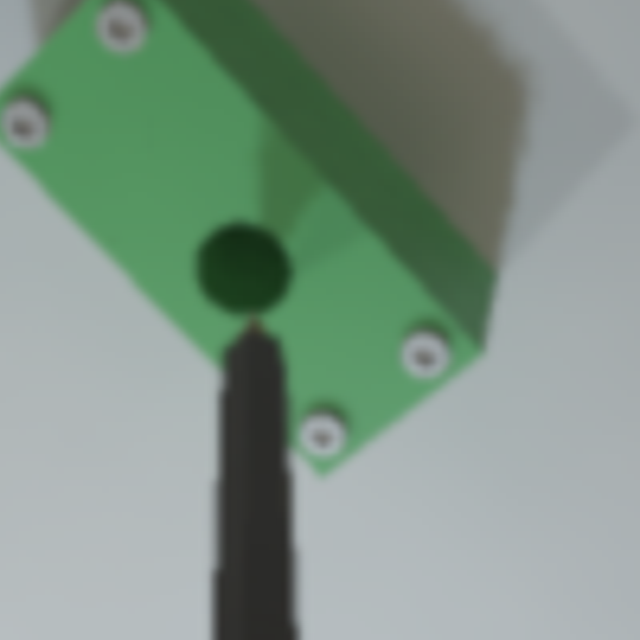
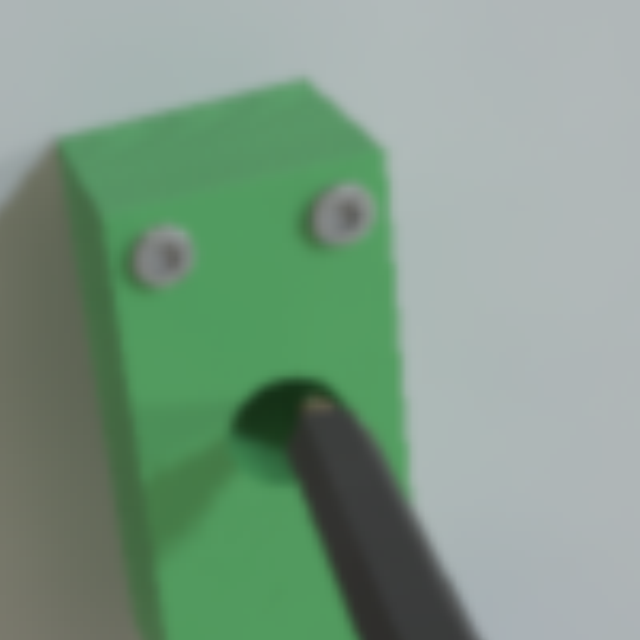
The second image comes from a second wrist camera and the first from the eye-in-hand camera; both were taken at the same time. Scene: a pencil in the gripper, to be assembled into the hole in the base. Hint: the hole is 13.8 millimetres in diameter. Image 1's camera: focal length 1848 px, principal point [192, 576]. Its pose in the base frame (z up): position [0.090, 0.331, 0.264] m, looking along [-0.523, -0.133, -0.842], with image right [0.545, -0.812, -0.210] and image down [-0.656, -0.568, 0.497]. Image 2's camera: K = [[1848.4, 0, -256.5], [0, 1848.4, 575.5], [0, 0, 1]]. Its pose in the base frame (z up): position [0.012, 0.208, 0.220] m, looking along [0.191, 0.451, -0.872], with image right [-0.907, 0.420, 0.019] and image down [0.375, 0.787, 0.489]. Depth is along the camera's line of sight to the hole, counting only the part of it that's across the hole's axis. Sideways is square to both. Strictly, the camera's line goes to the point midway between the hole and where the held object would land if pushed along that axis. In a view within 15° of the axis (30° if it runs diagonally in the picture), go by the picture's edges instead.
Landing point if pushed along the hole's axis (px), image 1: [260, 306]
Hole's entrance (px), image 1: [243, 270]
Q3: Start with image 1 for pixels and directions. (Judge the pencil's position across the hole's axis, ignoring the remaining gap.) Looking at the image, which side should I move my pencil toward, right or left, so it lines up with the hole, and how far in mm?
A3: Left, 4.3 mm
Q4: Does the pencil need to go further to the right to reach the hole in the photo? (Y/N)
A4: N
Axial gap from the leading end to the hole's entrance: 4.3 mm
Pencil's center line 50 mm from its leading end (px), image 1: [255, 491]
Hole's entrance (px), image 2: [288, 431]
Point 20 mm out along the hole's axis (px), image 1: [213, 326]
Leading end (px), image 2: [311, 402]
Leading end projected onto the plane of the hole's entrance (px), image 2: [300, 386]
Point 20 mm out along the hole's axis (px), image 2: [341, 512]
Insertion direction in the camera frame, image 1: [0.21, -0.50, 0.84]
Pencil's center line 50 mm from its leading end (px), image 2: [393, 585]
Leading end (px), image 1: [254, 318]
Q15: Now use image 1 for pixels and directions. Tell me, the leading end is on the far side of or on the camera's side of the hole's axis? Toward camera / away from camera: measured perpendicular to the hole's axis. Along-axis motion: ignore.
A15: Far side
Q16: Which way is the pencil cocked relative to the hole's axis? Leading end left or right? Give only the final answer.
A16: Left
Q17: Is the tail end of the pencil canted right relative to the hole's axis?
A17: Yes
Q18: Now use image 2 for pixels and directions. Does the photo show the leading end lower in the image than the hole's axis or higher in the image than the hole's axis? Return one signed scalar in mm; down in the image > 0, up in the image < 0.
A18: -5.6
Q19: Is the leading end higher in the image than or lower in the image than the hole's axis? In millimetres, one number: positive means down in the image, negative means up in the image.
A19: -5.6
